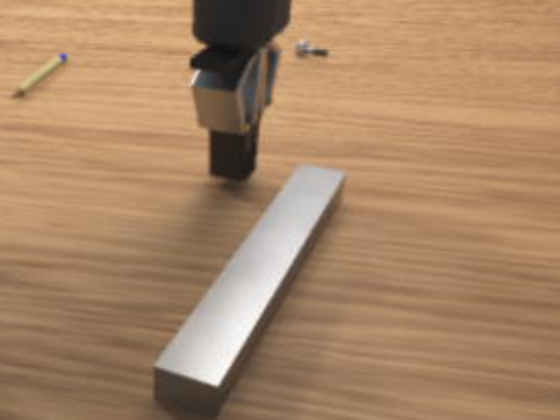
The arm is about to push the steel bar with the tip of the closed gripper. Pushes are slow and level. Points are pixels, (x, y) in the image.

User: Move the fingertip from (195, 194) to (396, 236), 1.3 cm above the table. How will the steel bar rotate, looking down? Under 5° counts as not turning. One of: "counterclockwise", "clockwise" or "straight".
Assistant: clockwise

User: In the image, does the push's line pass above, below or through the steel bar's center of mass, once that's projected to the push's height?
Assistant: Above it

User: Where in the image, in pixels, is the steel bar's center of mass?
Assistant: (266, 266)
